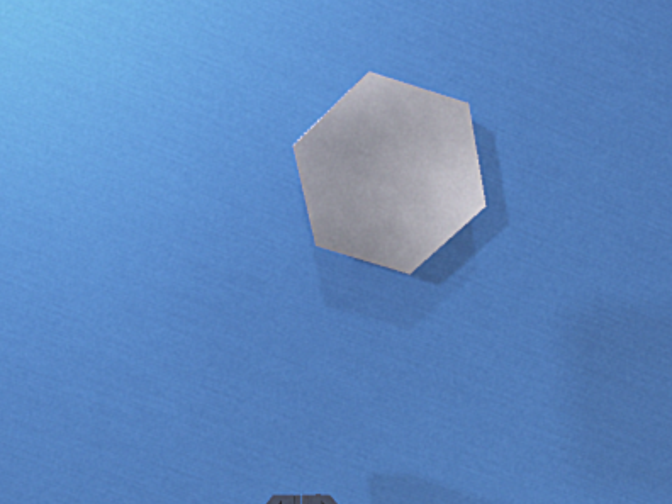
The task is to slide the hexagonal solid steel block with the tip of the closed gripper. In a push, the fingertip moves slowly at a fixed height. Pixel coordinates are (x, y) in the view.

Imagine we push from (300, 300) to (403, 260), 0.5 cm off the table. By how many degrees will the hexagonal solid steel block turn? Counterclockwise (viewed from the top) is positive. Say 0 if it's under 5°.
15

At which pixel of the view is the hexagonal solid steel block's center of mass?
(385, 173)

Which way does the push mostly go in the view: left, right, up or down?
right
